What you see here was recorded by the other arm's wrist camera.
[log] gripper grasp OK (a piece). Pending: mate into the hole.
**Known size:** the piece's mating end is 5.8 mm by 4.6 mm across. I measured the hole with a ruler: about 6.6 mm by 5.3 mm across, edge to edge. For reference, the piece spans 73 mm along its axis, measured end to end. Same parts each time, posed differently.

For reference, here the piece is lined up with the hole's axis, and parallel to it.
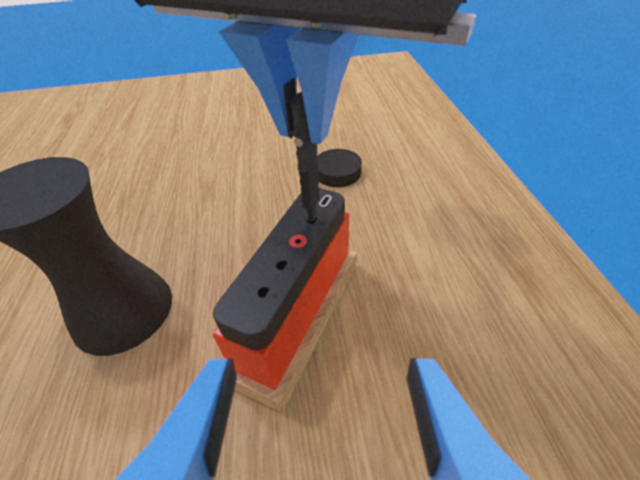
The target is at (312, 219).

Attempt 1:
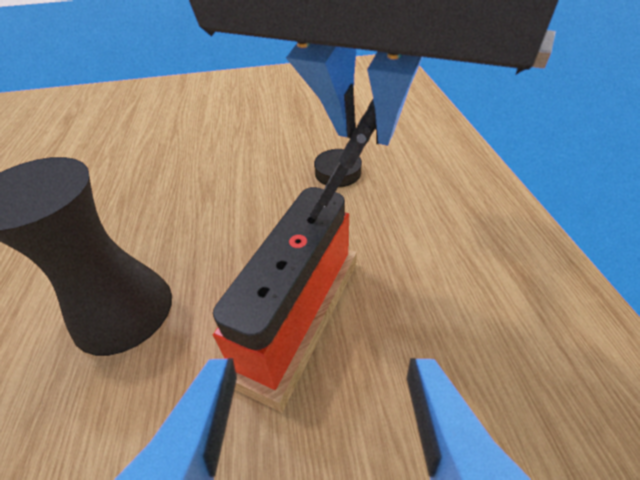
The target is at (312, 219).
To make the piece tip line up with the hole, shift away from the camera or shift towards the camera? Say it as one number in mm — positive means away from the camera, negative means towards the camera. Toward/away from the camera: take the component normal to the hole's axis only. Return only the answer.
0.4
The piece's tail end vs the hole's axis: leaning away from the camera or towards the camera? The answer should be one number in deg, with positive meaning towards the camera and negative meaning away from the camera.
-7
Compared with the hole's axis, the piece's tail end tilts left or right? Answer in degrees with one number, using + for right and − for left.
29
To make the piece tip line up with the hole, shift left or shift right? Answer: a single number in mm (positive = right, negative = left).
-1.3
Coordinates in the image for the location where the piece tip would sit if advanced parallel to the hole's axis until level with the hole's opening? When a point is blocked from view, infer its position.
(314, 220)
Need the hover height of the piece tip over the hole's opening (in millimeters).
3.2 mm

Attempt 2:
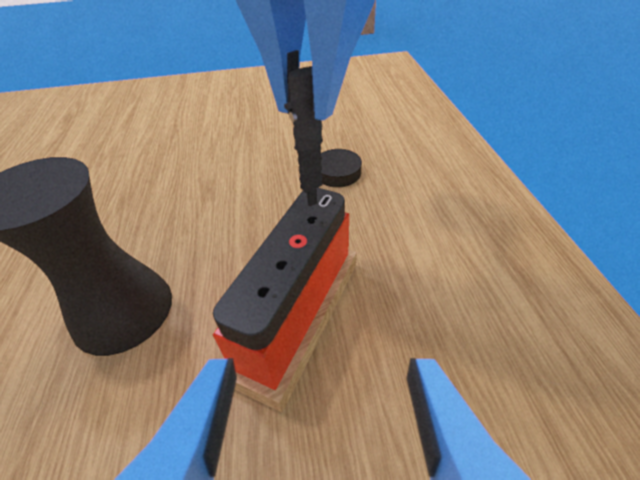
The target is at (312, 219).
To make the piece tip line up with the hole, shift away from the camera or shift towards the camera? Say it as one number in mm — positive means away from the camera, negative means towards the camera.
-1.0
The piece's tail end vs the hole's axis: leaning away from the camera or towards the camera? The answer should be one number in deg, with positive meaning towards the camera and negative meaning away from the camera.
0
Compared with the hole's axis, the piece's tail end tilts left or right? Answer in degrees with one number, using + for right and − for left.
1
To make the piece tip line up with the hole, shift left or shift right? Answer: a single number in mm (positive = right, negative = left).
-0.6
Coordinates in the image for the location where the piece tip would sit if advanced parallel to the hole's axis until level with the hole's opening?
(313, 218)
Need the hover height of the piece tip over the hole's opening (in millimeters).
11.7 mm

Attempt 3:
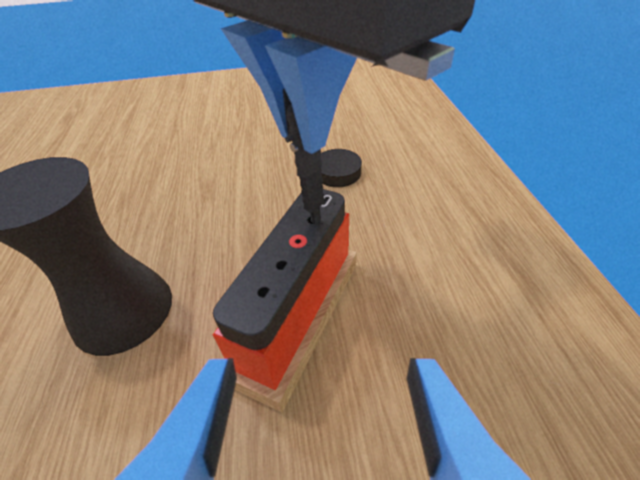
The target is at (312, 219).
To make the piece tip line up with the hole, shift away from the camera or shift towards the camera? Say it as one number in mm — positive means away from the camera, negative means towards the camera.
1.2
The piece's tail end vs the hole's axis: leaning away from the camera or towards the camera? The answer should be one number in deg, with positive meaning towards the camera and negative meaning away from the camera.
3
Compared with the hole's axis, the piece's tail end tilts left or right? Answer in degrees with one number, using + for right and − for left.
-3
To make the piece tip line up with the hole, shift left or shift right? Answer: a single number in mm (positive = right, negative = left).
-2.2
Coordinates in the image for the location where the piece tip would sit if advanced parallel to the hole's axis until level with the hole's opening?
(316, 221)
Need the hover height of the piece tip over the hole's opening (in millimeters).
0.3 mm

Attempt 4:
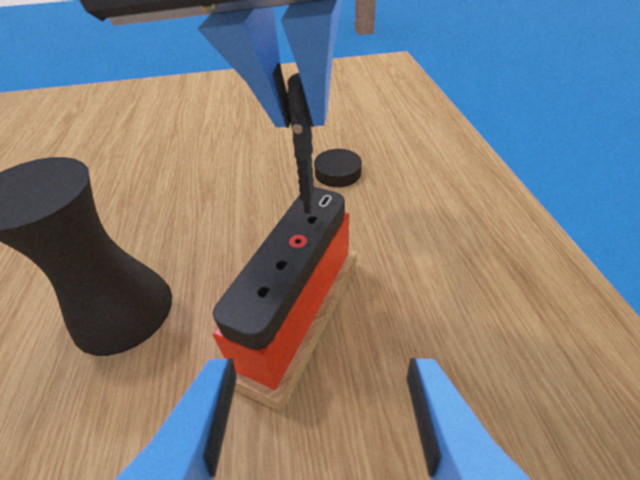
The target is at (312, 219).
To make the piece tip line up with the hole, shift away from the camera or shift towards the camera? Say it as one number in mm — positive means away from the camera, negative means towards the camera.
2.9
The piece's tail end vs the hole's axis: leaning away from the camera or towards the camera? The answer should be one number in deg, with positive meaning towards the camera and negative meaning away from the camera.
0
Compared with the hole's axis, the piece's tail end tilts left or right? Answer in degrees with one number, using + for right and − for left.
0
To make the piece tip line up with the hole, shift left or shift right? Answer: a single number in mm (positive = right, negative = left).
1.7
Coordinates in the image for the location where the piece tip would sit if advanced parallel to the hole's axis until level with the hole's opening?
(309, 223)
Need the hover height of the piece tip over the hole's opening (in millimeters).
10.0 mm

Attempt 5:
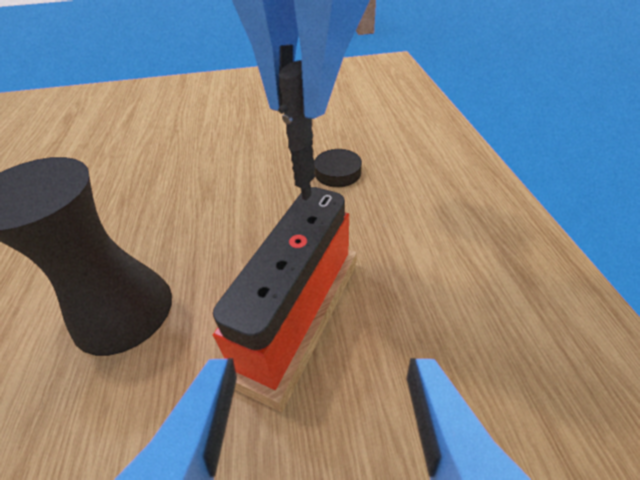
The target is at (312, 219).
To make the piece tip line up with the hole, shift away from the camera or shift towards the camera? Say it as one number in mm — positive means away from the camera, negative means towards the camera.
0.0
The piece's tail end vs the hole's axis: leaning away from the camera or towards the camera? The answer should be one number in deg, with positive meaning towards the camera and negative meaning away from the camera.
8
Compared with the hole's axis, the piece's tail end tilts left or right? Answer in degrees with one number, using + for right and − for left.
-1
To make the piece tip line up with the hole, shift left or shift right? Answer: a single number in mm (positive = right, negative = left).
2.2
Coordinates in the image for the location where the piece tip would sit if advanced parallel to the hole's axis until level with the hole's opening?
(308, 220)
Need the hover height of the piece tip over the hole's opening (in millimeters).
17.8 mm

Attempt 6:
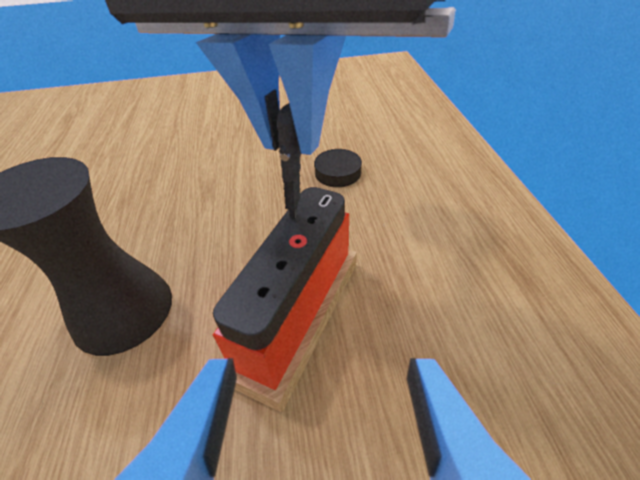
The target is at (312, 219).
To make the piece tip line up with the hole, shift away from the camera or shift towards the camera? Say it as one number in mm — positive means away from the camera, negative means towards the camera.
-4.9
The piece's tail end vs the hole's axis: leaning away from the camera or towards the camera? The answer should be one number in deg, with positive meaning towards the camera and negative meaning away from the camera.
12
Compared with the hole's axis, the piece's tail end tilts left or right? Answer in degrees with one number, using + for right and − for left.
3
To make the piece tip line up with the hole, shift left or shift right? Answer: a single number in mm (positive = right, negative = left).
10.8
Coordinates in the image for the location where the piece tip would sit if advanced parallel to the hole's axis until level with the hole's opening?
(293, 216)
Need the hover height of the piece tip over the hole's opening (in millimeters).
0.7 mm
